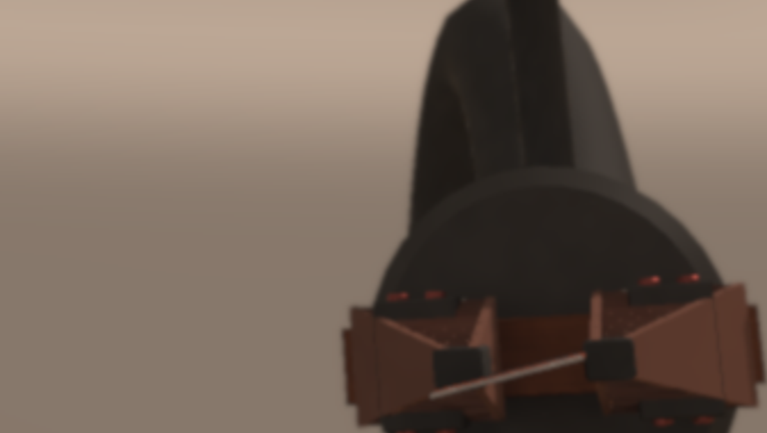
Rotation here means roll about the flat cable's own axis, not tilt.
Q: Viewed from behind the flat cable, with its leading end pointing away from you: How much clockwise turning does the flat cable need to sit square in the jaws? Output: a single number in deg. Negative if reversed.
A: -10.7
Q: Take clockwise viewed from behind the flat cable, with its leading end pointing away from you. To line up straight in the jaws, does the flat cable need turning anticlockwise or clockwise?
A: Anticlockwise
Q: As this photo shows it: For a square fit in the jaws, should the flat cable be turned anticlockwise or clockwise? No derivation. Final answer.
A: Clockwise
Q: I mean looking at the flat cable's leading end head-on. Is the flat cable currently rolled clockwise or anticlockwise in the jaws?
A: Anticlockwise
